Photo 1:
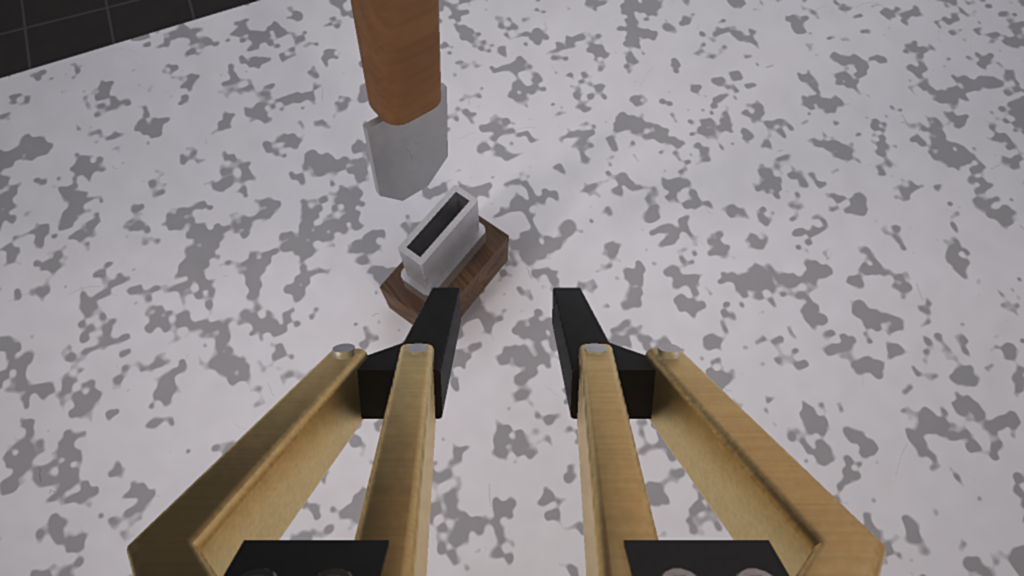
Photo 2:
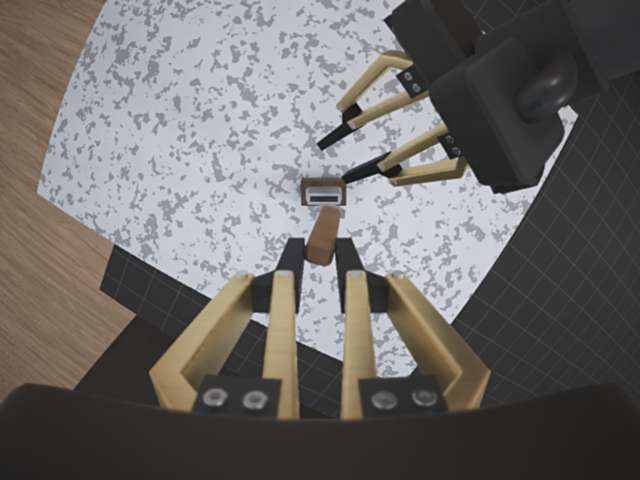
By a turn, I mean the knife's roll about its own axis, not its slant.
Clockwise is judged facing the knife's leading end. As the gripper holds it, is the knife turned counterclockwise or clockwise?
counterclockwise
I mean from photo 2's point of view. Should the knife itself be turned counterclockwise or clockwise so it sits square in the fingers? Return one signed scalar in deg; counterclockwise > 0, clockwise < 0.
15
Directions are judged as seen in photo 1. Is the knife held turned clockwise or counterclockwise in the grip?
clockwise
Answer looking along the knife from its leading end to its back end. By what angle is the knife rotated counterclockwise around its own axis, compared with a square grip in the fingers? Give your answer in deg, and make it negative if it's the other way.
15
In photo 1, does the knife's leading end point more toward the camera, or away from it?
away
